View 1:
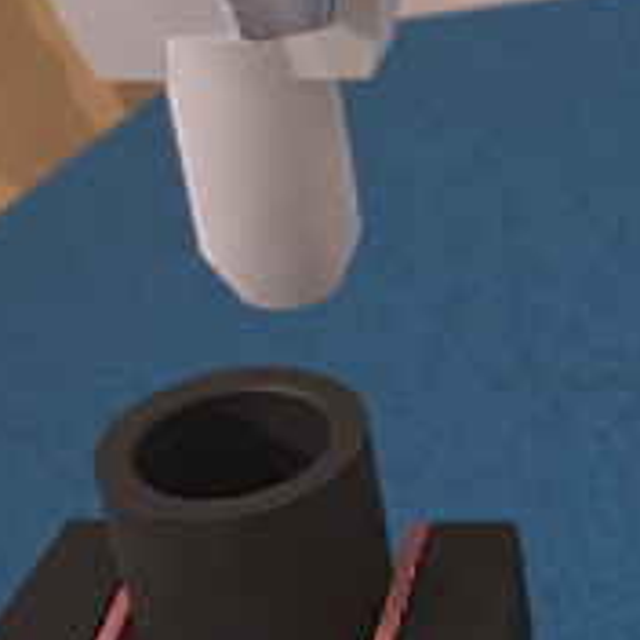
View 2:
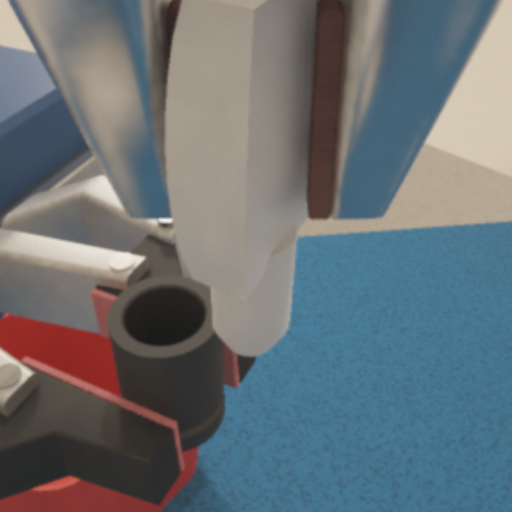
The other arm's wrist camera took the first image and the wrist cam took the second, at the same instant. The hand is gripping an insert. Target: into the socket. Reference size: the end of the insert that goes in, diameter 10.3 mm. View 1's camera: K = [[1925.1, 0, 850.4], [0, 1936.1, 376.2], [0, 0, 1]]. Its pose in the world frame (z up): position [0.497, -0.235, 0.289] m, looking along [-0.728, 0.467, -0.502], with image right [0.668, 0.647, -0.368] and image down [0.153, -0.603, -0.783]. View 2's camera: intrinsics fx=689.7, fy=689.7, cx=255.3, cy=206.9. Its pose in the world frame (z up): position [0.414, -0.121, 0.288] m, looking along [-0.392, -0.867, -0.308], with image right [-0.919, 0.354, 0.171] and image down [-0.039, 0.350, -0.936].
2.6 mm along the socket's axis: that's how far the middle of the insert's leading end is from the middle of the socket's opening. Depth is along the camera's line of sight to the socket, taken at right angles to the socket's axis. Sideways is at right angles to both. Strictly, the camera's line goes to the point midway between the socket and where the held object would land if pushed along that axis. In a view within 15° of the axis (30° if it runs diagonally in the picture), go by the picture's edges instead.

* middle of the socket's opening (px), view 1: (232, 439)
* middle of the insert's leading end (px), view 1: (290, 284)
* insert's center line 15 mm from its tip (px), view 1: (251, 73)
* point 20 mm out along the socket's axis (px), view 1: (167, 144)
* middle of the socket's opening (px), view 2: (164, 313)
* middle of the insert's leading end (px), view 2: (250, 337)
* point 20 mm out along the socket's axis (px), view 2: (151, 203)
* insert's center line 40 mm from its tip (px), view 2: (260, 64)
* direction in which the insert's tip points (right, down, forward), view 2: [-0.03, 0.79, 0.61]
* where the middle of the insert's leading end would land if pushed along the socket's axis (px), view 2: (250, 350)
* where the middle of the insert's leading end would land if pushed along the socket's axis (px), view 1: (296, 317)
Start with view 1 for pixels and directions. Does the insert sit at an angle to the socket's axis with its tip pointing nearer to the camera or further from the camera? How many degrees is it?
nearer, 1.8°
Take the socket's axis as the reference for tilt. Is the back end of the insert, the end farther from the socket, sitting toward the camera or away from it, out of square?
Away from it
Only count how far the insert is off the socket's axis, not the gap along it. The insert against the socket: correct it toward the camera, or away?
toward the camera
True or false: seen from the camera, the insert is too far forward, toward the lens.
False
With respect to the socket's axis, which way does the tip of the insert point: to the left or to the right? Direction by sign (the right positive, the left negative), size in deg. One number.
-0.4
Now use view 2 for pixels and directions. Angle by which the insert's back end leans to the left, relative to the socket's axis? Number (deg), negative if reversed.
-1.6
